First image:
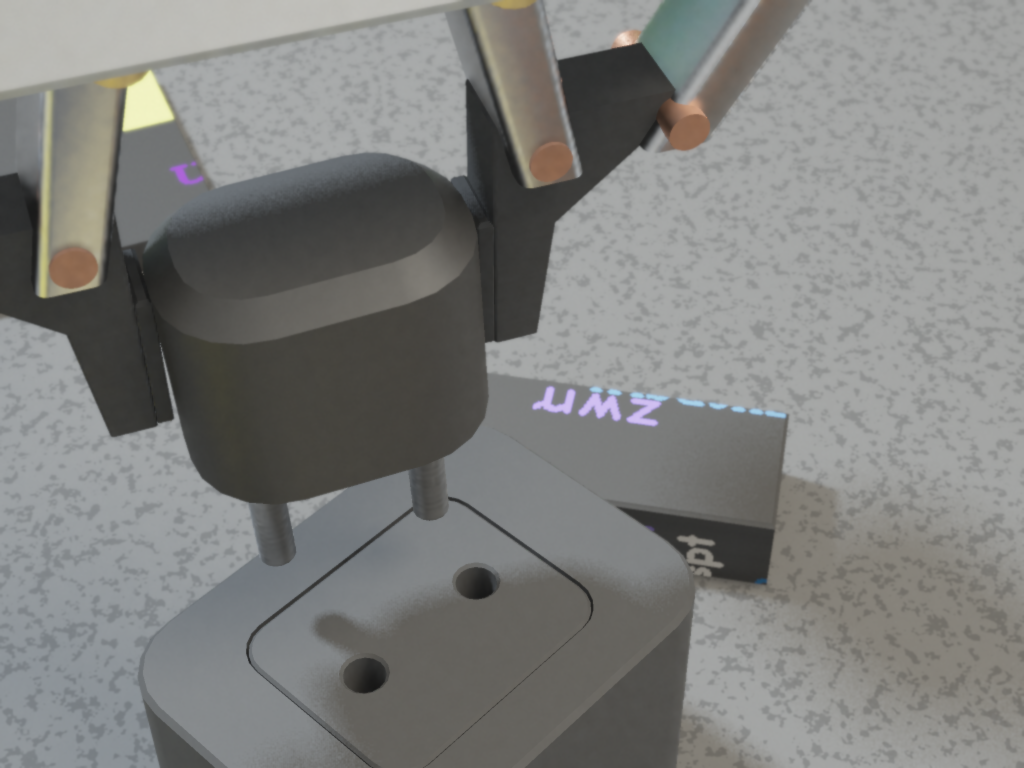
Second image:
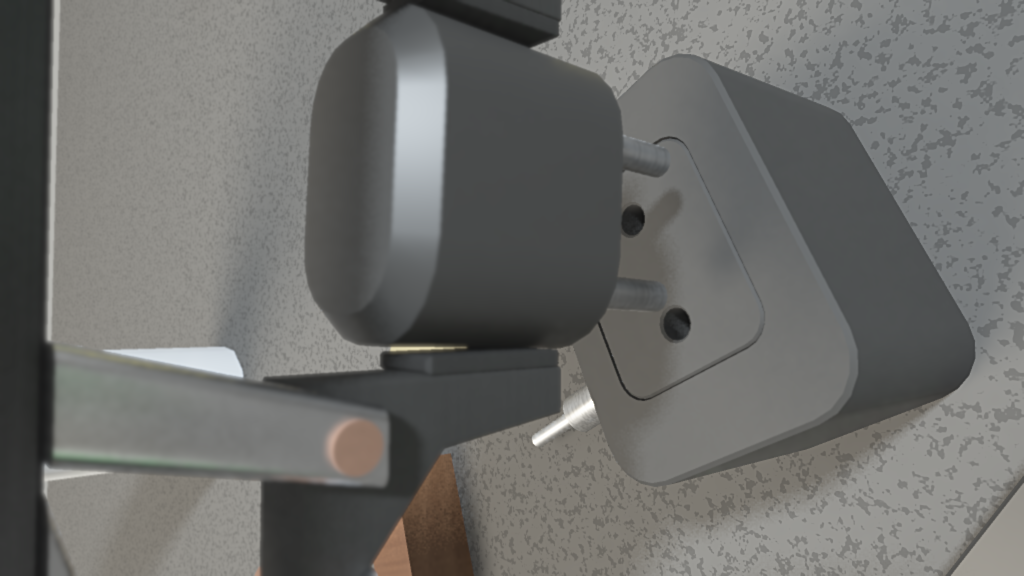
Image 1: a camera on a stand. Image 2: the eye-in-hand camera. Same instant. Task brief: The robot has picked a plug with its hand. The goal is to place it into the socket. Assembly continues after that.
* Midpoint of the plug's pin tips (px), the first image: (355, 531)
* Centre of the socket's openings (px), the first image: (421, 626)
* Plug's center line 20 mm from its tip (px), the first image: (337, 416)
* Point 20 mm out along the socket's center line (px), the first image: (414, 516)
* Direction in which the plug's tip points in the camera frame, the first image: [0.04, 0.70, 0.71]
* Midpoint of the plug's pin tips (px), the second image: (658, 229)
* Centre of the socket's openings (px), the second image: (652, 270)
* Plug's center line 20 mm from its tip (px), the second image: (556, 210)
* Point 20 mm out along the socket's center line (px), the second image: (562, 265)
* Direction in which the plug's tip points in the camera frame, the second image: [0.76, 0.06, 0.64]
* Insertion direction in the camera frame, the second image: [0.76, 0.02, 0.65]
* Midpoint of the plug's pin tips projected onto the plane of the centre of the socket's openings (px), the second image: (699, 234)
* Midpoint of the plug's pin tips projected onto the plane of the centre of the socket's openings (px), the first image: (360, 583)
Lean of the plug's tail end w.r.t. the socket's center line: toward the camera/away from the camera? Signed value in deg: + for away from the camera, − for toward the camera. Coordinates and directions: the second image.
1
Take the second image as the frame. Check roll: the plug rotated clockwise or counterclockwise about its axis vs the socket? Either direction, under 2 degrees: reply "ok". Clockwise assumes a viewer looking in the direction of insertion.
Clockwise
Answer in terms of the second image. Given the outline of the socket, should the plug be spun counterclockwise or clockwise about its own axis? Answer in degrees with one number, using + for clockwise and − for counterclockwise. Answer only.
-27
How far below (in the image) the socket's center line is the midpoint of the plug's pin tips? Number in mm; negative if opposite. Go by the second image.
-6
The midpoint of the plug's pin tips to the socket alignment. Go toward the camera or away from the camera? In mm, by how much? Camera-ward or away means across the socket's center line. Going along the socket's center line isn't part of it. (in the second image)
8 mm away
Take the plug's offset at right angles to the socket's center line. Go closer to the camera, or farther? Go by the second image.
Farther.
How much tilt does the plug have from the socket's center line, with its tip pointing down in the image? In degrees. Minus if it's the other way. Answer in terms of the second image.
2
